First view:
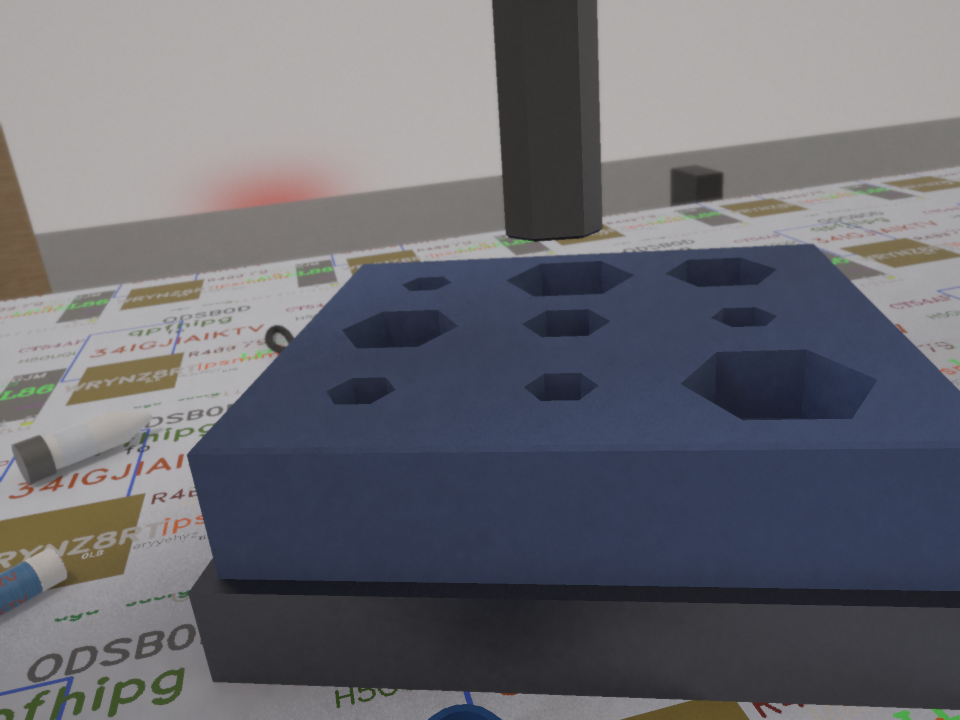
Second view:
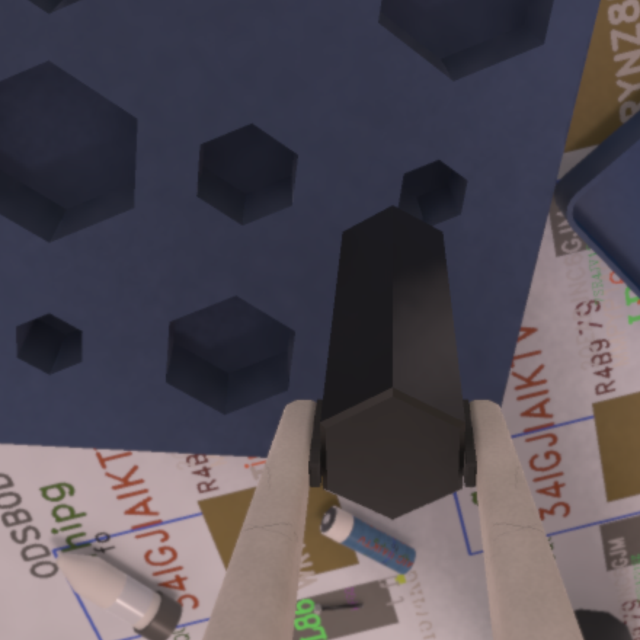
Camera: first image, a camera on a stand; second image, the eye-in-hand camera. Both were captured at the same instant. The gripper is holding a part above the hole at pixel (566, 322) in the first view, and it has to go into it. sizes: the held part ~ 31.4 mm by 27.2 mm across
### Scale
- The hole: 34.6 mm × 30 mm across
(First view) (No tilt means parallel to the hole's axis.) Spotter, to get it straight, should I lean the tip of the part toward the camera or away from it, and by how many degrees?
Away from the camera, 6.1°
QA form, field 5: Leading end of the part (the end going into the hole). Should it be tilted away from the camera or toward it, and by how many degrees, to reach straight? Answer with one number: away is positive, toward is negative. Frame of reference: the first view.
6.1°
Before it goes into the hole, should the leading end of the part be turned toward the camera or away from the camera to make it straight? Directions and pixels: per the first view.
away
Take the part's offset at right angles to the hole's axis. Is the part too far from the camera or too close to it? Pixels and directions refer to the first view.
Too close to the camera, by 41 mm.
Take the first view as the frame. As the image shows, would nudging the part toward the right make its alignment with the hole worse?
No
